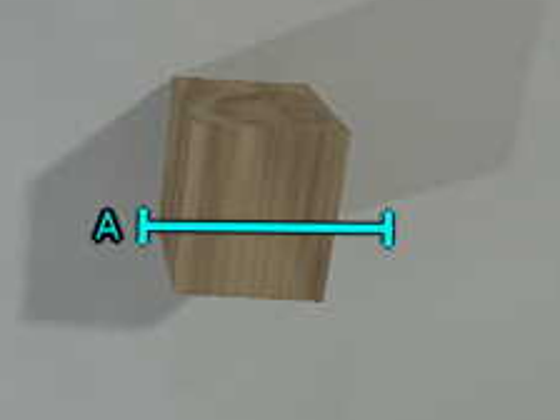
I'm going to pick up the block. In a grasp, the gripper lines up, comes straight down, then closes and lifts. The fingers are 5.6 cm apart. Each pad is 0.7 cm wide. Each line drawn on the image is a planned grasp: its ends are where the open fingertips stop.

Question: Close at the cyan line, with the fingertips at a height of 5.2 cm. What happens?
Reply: The fingers miss it, and close on air.
